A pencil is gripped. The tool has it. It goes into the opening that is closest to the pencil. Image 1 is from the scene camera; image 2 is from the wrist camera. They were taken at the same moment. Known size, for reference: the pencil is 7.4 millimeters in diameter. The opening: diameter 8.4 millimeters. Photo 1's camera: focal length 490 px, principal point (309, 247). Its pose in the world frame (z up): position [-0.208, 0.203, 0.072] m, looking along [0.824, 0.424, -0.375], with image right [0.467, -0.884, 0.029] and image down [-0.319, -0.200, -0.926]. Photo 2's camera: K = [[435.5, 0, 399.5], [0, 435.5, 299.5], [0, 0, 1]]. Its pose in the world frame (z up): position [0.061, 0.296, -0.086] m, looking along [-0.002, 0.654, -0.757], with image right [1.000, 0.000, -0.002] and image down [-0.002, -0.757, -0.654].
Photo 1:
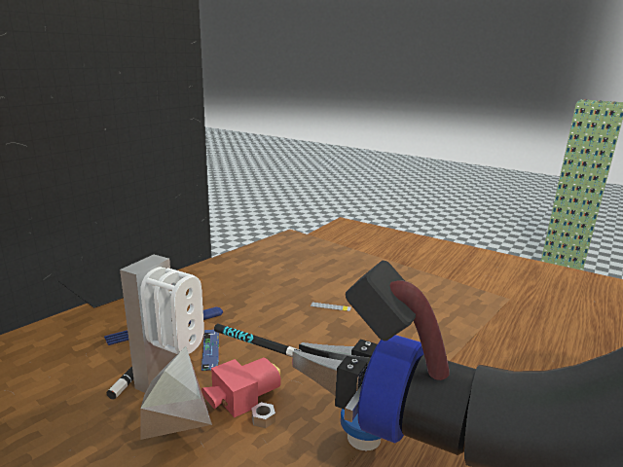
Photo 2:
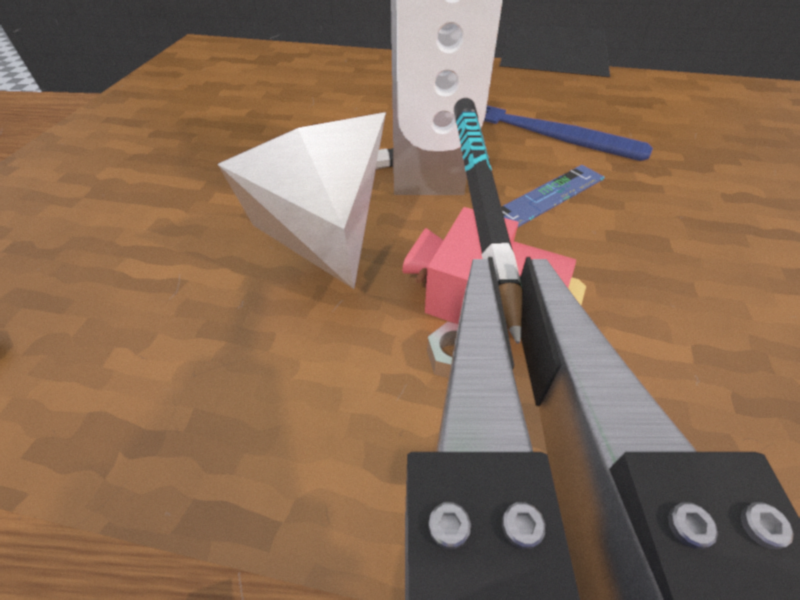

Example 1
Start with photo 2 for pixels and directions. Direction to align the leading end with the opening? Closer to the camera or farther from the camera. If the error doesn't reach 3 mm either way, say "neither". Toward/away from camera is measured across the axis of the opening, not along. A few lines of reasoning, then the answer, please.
Photo 2: leading end at (464, 107), opening at (446, 83)
Photo 1: leading end at (215, 327), opening at (191, 324)
Let g be the gap along the axis, d the offset away from photo 2's camera, and s the offset to the right in photo 2
s ≈ 4.5 mm
In photo 2 it looks 8.5 mm out along the axis: 0.4 g + 0.92 d - 0.03 s = 8.5
In photo 1 it looks 20.3 mm out along the axis: 0.81 g + 0.47 d + 0.34 s = 20.3
Solving: g = 23.7 mm, d = -0.9 mm
Answer: neither
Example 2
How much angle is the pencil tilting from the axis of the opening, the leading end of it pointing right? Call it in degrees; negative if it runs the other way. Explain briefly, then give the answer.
Leading end at (464, 107)
50 mm back along its center line: (484, 196)
If it were straight, that would be at (482, 196)
The difference has a component of 2.1 px right
At about 3.92 px/mm, that's 2.1 / 3.92 = 0.5 mm
Its back end leans asin(0.5 / 50) = 1° that way, so its leading end points left
Answer: -1
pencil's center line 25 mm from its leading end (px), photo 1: (239, 335)
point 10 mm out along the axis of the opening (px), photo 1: (200, 327)
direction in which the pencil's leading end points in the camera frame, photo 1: [-0.89, -0.20, 0.41]
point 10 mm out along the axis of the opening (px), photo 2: (448, 95)
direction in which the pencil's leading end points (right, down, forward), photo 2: [-0.01, -0.76, 0.65]
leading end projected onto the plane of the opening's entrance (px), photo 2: (458, 77)
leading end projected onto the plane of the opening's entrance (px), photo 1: (194, 320)
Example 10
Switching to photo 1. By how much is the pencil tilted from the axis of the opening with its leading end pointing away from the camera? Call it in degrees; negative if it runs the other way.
0
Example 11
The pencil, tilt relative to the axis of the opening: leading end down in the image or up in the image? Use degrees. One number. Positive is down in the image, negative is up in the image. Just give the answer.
0
